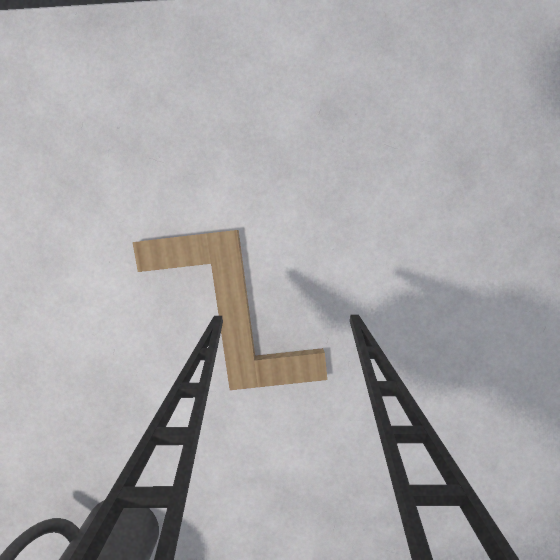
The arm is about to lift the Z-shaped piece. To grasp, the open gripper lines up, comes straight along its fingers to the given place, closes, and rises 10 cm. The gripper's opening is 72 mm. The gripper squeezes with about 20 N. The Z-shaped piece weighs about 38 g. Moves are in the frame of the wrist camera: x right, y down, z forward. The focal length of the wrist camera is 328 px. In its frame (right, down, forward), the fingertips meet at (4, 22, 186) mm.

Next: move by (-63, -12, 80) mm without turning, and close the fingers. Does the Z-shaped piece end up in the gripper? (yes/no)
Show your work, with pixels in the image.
Open fingertips: (161, 292) and (250, 291)
Their height above the table: 5 mm
Way in: clear.
The fingers overlap it by 7 mm from their tips.
Width at the pads: 25 mm
Once gripped, the pads press on it about 10° from head-on.
Weight: about 38 g
Center of mass: (234, 311)
The pads can hold that.
Answer: yes

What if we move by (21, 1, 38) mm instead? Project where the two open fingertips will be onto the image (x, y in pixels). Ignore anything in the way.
(262, 312) and (368, 312)

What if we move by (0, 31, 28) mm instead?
(230, 361) and (340, 360)

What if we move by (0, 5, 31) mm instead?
(230, 320) and (339, 319)

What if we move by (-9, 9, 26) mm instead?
(215, 327) and (326, 326)

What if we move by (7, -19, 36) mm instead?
(243, 284) and (349, 283)

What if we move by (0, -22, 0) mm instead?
(222, 280) and (349, 279)

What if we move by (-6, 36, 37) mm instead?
(223, 365) and (329, 364)

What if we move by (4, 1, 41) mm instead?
(238, 312) and (342, 311)
